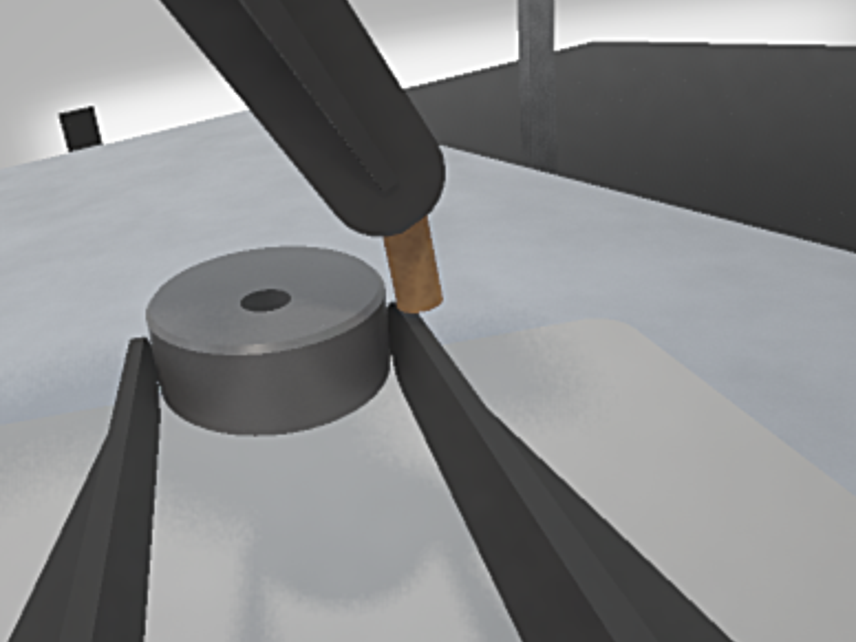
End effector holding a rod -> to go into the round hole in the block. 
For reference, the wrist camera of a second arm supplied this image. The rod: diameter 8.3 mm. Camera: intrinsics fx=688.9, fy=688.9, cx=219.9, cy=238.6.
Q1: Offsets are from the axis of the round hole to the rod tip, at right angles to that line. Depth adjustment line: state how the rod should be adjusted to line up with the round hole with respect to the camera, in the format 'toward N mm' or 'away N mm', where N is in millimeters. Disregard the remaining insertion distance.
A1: away 8.9 mm

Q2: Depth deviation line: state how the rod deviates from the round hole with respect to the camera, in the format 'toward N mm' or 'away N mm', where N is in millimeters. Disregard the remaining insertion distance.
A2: toward 8.9 mm

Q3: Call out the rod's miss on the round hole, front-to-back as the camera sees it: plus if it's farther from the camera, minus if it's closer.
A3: -8.9 mm

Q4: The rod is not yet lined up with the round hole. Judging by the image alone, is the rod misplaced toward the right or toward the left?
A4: Toward the right

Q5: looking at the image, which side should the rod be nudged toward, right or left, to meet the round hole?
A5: left

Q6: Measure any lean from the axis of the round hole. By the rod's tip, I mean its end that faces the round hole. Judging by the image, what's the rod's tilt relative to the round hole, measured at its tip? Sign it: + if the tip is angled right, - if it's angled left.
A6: 7.3°

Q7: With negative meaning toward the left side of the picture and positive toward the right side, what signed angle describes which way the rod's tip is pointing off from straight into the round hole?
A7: +7.3°
